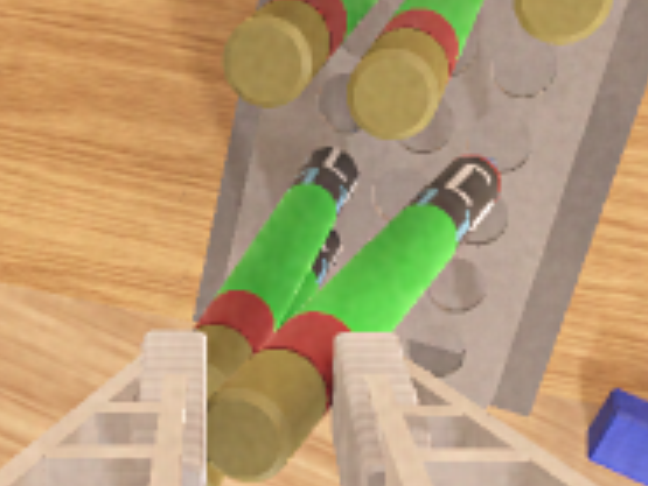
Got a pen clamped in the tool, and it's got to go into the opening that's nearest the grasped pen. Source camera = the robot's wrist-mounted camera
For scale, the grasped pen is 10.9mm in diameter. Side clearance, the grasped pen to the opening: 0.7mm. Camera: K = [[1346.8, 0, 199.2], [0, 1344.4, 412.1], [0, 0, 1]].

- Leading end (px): (493, 159)
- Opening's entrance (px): (499, 143)
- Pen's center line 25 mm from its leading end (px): (468, 187)
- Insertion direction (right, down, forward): [0.25, -0.43, 0.86]

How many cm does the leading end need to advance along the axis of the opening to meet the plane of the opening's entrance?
Unclear at this size: roughly 0.00 to 1.90 cm. A closer look would help.
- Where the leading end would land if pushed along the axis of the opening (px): (493, 159)

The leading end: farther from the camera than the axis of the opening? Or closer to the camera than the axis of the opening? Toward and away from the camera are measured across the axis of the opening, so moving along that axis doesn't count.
Farther

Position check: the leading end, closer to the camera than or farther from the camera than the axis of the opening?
Farther

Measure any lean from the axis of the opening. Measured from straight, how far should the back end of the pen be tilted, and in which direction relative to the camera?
2.4°, away from the camera

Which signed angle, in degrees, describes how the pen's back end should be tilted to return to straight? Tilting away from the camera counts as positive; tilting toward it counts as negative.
+2.4°
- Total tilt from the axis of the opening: 7.8°
